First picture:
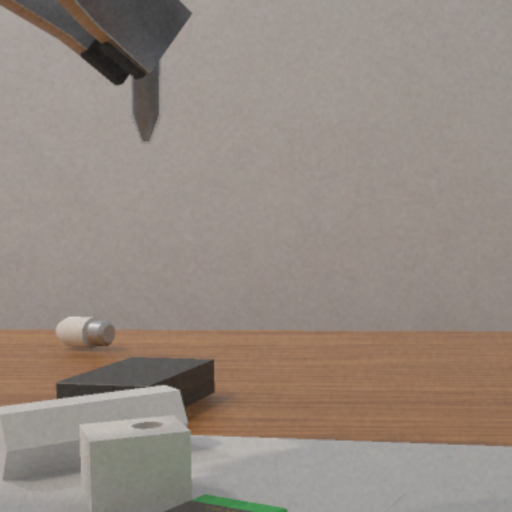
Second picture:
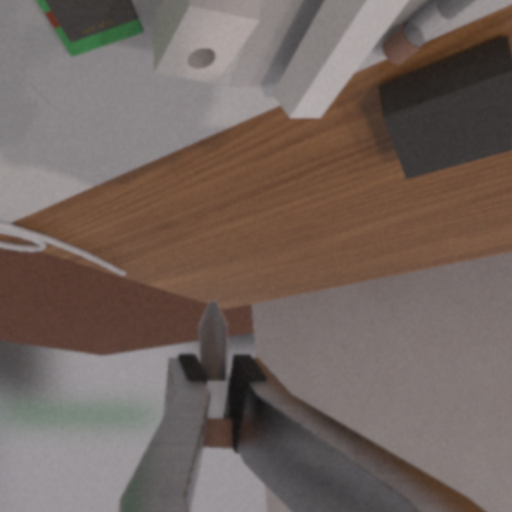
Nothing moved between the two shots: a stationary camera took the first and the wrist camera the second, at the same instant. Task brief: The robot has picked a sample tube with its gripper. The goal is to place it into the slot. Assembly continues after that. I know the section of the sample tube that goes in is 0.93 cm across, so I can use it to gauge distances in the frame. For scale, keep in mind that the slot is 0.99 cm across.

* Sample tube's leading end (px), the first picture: (145, 144)
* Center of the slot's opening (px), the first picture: (147, 425)
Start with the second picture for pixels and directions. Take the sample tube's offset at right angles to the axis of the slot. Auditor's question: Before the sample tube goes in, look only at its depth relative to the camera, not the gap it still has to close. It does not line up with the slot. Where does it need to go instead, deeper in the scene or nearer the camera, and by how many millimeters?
Nearer the camera, 1.9 mm
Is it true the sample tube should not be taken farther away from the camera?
Yes
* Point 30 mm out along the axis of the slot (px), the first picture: (144, 331)
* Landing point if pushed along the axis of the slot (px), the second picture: (199, 62)
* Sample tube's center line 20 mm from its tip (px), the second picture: (213, 361)
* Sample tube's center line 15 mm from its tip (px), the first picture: (145, 95)
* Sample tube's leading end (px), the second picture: (213, 300)
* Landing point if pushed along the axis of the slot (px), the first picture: (153, 424)
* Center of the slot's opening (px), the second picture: (201, 58)
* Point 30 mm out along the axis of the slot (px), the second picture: (205, 133)
